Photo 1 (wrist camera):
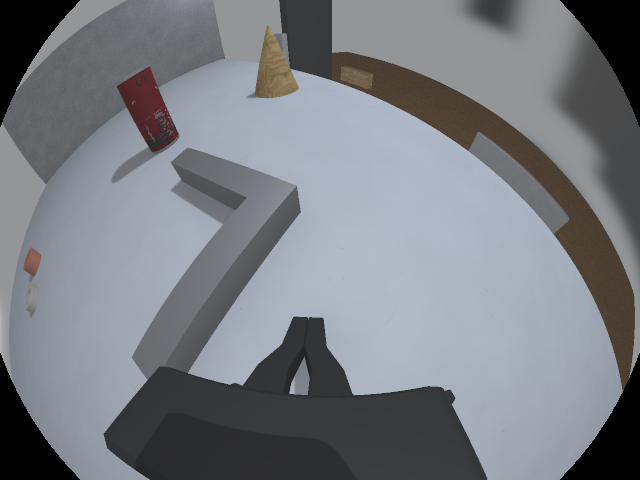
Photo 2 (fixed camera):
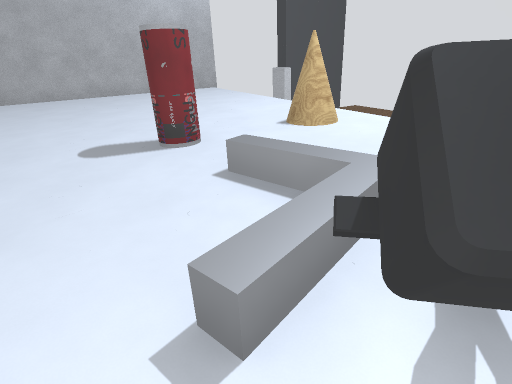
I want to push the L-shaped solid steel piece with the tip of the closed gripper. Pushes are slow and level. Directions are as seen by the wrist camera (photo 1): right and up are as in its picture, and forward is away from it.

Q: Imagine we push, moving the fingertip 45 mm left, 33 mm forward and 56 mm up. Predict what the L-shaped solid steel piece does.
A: It slides, and turns counterclockwise by about 10° (seen from above).
